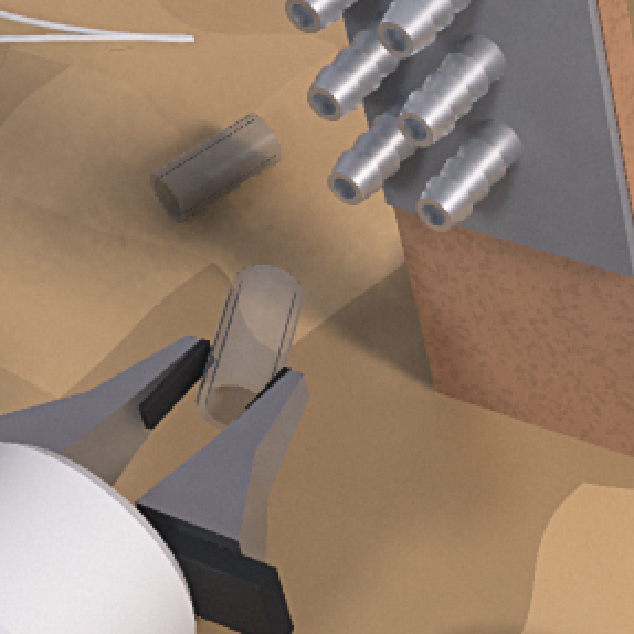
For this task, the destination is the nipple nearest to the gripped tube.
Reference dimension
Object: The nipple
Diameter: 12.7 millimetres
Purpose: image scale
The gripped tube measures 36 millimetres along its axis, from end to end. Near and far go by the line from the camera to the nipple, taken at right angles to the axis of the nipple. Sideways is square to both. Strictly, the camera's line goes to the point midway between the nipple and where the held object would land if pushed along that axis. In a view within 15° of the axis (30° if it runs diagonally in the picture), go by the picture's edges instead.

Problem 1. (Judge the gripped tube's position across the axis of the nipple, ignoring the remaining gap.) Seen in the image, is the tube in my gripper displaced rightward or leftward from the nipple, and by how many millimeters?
Rightward, 3.2 mm

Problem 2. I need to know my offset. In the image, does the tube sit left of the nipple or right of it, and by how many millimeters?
Right of it, 3.2 mm

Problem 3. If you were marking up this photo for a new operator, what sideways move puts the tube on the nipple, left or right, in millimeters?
Left, 3.2 mm

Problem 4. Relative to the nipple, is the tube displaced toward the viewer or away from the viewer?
Away from the viewer

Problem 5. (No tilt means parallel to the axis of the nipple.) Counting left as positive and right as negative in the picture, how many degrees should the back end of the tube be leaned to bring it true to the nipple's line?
19.4°

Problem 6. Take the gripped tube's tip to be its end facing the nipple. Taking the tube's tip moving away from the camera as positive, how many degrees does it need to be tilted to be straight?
-16.0°

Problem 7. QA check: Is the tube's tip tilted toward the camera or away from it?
The tip is tilted 16.0° away from the camera.

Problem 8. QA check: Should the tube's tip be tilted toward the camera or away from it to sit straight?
The tip should be tilted 16.0° toward the camera.
